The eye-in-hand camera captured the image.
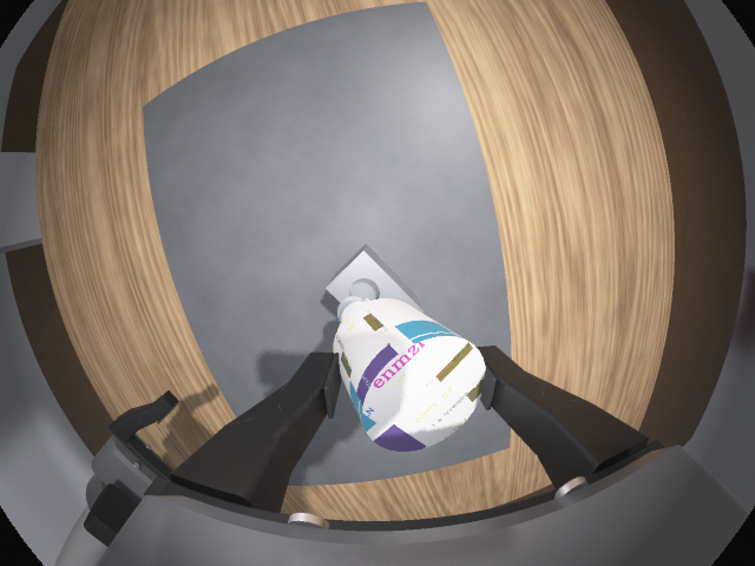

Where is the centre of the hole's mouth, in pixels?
x=364, y=293
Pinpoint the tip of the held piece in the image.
x=352, y=311
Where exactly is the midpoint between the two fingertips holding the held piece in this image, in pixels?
x=405, y=365
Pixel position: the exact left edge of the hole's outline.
x=349, y=290
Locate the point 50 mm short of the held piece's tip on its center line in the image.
x=385, y=350
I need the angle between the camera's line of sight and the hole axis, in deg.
17°
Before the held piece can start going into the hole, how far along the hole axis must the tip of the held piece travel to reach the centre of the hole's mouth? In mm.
Unclear from this far: about 26 to 45 mm. A closer look would help.
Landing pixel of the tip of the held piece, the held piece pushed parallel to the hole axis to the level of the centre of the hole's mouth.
x=356, y=294
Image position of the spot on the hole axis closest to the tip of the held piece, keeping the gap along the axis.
x=362, y=309
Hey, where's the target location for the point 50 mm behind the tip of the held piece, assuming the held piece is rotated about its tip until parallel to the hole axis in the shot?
x=342, y=359
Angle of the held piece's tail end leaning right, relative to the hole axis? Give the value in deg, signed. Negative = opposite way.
18
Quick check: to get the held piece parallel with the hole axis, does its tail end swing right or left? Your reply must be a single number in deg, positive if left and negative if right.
18
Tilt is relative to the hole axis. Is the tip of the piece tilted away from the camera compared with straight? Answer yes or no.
yes
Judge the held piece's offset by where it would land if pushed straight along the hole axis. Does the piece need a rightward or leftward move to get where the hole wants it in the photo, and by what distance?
Rightward, 5 mm
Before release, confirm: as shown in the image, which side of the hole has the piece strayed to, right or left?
Left
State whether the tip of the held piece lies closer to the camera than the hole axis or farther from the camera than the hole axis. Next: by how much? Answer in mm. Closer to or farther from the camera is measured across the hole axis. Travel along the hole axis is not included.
Farther, 2 mm
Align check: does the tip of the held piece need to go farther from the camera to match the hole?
No
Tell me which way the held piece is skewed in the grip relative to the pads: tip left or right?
Left
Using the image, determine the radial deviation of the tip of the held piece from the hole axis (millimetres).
5 mm
